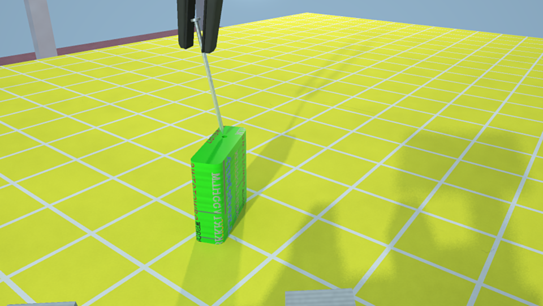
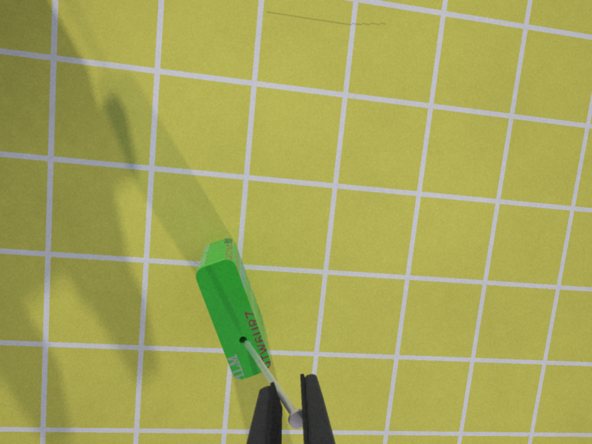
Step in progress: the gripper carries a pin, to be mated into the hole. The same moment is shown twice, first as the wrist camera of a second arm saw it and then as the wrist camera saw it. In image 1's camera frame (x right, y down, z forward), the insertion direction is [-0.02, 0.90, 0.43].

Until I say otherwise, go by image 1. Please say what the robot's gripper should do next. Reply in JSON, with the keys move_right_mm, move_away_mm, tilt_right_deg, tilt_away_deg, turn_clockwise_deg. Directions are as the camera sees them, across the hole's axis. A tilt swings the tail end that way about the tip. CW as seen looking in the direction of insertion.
{"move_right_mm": 0.7, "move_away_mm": -0.3, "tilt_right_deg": 11, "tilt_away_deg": -5, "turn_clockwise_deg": 0}
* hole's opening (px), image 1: (224, 136)
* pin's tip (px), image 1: (223, 134)
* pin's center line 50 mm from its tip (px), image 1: (197, 26)
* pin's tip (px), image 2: (245, 340)
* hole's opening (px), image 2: (243, 340)
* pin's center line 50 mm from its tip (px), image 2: (293, 412)
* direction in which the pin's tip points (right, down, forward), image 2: [-0.34, -0.09, 0.94]
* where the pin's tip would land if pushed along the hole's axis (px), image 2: (245, 339)
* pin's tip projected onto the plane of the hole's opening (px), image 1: (223, 136)

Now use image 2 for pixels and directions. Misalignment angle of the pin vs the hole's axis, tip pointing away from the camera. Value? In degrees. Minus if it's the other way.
2.1

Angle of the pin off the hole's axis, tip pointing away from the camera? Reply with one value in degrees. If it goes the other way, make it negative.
2.1
